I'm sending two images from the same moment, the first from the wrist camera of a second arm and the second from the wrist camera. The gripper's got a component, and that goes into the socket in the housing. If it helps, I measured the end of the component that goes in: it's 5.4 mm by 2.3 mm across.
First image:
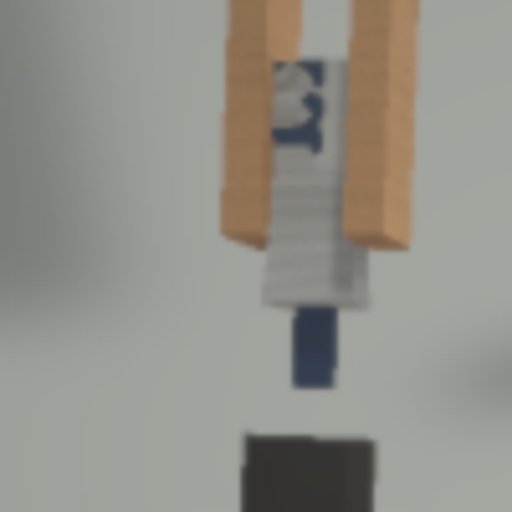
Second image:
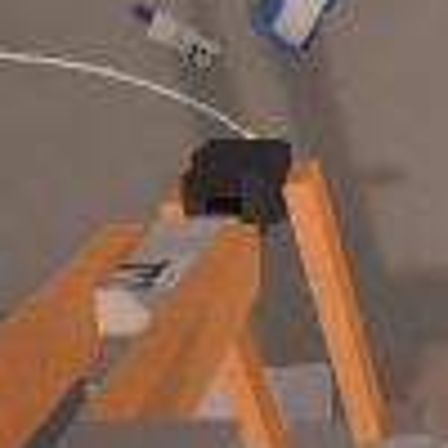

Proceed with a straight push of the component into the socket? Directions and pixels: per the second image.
Yes. It's lined up and straight, so slide it straight in.
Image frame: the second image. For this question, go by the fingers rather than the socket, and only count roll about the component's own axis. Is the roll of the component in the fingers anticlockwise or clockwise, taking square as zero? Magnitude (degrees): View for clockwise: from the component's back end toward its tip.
Can't tell exactly from this view: probably between 22 degrees clockwise and 14 degrees anticlockwise. I'd look again from closer, or from another side.
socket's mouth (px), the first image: x=311, y=436
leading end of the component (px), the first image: x=313, y=388
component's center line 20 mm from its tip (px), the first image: x=318, y=238
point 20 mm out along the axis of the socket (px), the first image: x=317, y=287
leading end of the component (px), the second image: x=215, y=216
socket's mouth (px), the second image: x=223, y=206
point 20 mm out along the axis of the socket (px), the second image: x=196, y=241
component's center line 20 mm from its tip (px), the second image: x=185, y=254
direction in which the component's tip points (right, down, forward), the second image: [0.00, -0.26, 0.97]
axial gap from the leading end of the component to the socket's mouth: 6.4 mm
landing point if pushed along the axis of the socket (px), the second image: x=223, y=206
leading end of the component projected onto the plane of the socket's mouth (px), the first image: x=311, y=436
